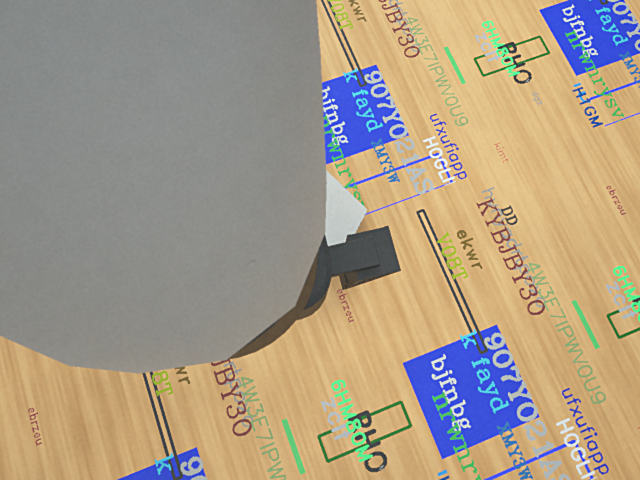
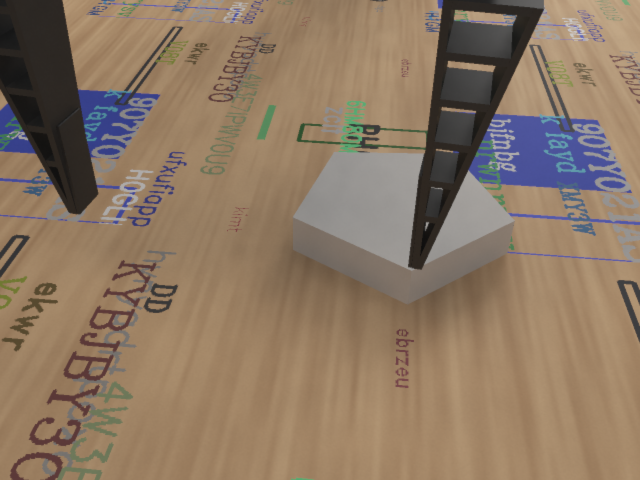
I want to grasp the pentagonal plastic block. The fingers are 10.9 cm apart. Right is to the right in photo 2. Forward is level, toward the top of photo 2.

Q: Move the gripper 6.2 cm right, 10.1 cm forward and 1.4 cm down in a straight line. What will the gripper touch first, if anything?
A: Nothing
